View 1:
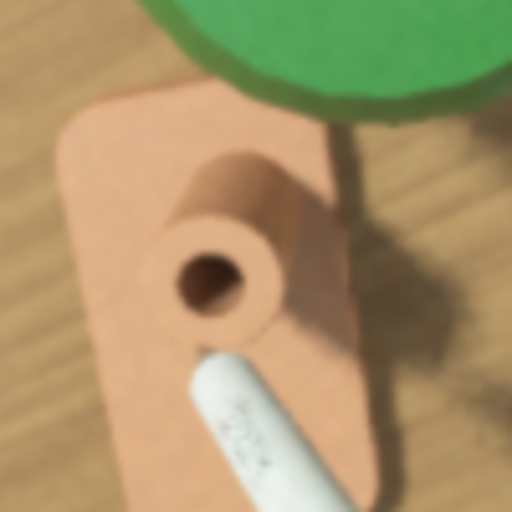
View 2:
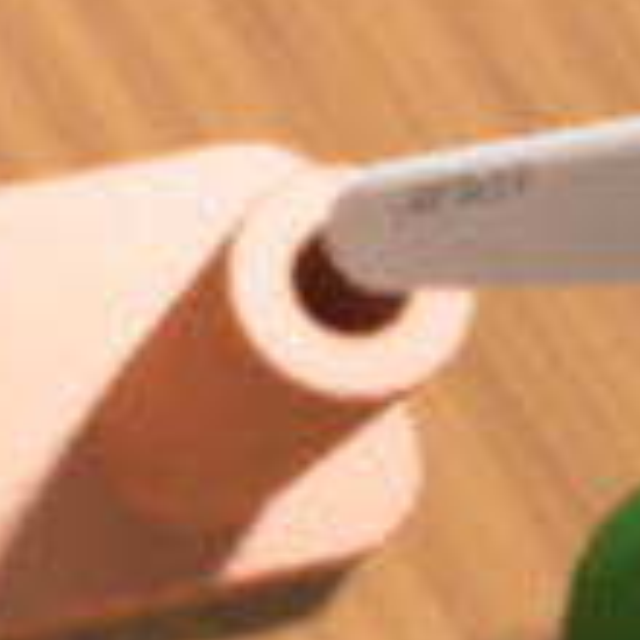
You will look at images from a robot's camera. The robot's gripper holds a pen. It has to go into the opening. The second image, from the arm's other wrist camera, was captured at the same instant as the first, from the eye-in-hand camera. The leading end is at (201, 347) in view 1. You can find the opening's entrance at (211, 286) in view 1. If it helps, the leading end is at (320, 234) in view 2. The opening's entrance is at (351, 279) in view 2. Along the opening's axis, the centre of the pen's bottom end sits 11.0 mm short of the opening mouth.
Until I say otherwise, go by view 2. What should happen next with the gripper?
Swing the pen's tail end 19 degrees toward the top of the picture, pivoting on its leading end. Shift the pen 6.3 mm to the right. Then guide it straight in.
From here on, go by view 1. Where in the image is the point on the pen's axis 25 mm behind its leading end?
(241, 407)
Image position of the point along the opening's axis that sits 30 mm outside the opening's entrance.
(187, 346)
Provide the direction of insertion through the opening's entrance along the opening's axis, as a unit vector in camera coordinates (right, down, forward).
[0.23, -0.38, 0.90]
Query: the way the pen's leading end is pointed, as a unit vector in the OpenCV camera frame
[-0.09, -0.39, 0.92]
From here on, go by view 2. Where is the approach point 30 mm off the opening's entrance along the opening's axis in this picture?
(487, 147)
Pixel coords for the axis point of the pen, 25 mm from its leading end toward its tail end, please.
(431, 223)
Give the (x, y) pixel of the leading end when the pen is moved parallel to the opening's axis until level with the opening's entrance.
(279, 278)
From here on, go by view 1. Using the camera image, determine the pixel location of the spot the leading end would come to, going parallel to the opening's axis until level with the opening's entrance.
(209, 325)
